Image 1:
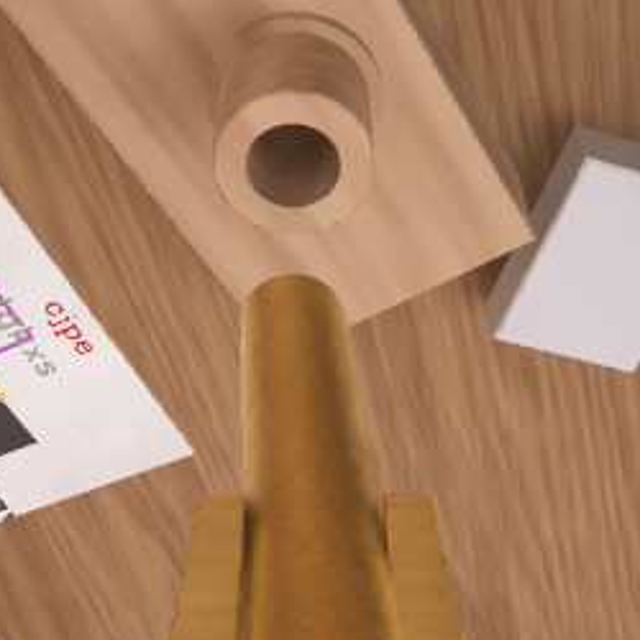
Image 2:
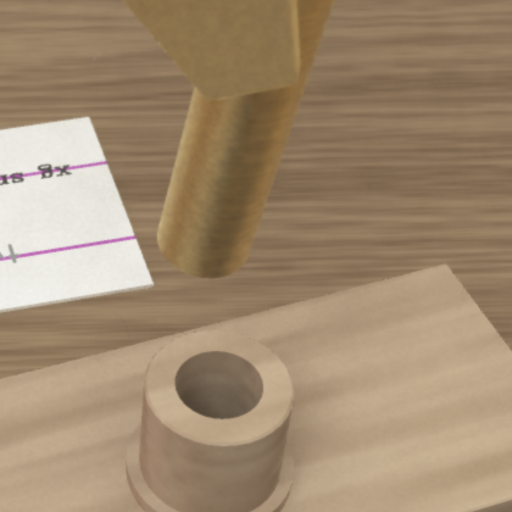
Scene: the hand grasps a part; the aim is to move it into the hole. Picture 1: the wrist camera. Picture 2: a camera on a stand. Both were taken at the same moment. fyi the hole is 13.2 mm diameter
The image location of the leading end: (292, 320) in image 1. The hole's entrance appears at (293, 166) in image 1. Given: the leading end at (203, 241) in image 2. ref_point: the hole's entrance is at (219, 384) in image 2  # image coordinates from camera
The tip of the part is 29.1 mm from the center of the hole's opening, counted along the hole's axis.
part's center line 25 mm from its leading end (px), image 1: (304, 439)
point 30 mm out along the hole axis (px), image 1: (289, 295)
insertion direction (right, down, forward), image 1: [0.00, -0.65, 0.76]
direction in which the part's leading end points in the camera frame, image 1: [-0.07, -0.54, 0.84]
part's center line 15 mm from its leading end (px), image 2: (225, 166)
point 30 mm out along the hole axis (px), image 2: (236, 240)
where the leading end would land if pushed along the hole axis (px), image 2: (189, 380)
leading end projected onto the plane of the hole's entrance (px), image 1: (295, 194)
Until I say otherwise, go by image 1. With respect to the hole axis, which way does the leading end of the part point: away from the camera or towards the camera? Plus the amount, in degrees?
away, 8°
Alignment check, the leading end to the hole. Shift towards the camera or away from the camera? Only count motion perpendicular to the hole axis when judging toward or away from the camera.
towards
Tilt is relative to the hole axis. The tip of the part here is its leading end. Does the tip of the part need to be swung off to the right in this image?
Yes.
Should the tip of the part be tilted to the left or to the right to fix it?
The tip should be tilted to the right.
